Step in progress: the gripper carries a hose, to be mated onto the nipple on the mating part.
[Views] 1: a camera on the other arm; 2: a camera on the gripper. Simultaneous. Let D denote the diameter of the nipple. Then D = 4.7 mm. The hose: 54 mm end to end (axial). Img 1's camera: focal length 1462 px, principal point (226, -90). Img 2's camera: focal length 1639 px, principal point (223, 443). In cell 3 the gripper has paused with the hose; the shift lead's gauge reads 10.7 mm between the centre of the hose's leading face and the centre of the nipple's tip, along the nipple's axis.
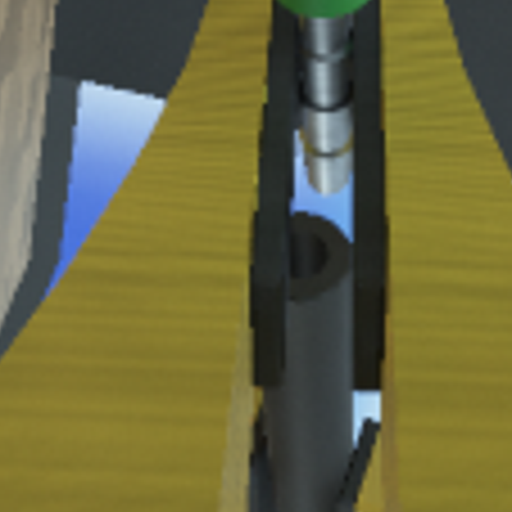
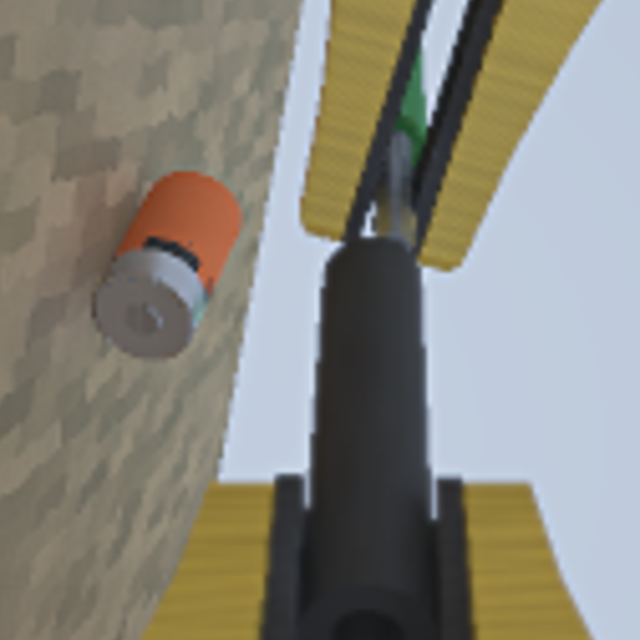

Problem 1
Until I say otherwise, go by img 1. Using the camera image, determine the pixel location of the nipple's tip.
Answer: (328, 177)

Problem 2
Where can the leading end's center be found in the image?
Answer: (300, 254)

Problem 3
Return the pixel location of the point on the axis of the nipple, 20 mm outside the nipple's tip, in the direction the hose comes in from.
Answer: (330, 292)

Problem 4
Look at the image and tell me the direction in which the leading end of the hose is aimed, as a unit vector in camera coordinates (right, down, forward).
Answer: [-0.06, -0.70, -0.71]

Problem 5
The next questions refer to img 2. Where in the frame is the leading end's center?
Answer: (372, 279)

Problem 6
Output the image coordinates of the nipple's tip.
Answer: (393, 249)

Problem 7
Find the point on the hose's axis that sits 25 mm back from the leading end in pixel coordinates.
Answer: (370, 417)

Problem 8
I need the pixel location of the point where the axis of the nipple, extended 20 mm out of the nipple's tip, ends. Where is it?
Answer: (394, 346)

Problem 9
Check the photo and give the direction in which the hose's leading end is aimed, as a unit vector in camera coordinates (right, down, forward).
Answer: [0.08, -0.55, 0.83]

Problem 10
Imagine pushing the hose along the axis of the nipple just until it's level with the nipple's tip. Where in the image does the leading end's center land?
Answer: (372, 231)

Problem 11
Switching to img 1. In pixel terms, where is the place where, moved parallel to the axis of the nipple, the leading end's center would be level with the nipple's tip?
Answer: (297, 190)

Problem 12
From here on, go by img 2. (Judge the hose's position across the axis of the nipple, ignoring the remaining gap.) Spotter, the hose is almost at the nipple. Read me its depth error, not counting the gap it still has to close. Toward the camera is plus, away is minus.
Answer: +2.1 mm

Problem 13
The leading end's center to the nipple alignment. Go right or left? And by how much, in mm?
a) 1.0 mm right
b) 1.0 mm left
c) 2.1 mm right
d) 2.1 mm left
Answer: c

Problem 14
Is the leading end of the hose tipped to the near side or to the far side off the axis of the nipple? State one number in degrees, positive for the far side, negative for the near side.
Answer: 0
